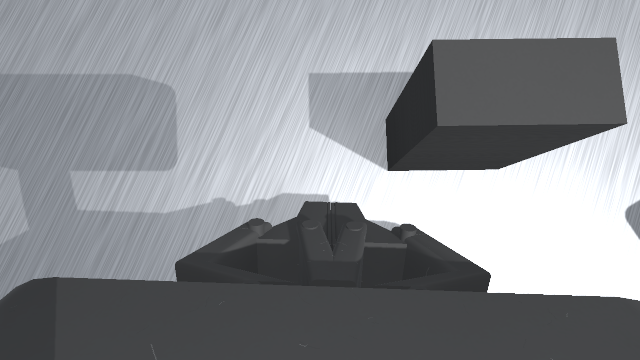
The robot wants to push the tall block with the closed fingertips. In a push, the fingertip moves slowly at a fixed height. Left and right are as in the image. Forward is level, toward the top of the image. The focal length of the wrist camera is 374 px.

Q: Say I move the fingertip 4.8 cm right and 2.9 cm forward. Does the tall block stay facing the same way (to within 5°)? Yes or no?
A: Yes
